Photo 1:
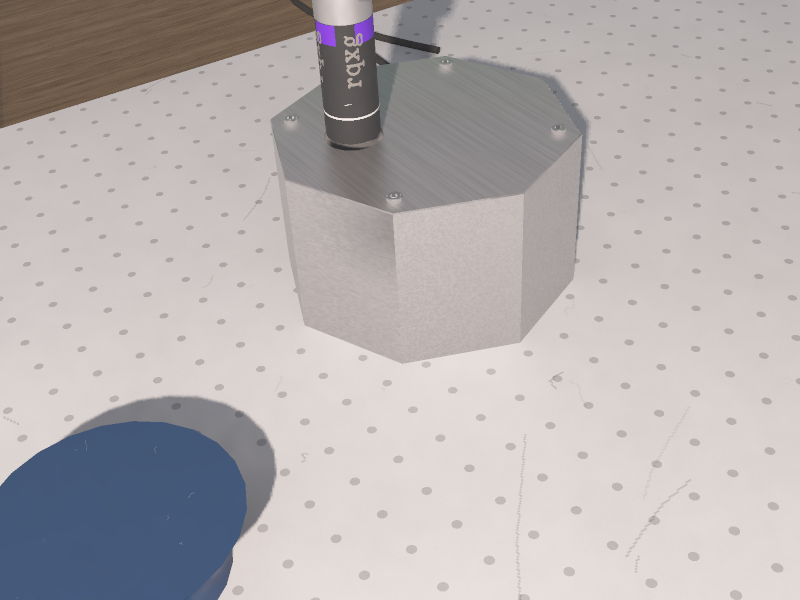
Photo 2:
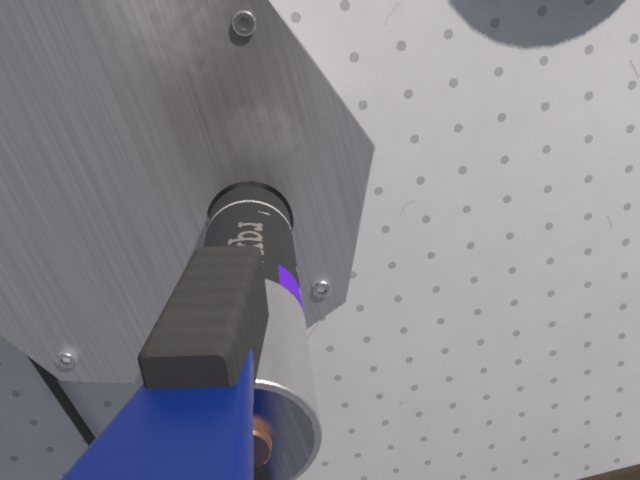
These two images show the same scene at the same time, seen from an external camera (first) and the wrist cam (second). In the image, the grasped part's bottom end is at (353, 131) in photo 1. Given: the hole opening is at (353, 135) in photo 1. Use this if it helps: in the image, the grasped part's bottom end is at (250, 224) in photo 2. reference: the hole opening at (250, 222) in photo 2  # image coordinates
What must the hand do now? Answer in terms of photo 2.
It's lined up and straight, so push it straight in.
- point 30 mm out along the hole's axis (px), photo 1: (346, 51)
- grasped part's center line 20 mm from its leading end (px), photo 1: (348, 76)
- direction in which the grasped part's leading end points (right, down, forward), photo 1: [0.05, 0.79, 0.62]
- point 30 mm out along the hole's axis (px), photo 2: (248, 287)
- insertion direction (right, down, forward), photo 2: [-0.11, -0.42, 0.90]
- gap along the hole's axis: 2 mm
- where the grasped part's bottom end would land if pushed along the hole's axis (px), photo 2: (250, 221)
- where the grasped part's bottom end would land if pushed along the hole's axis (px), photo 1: (353, 135)
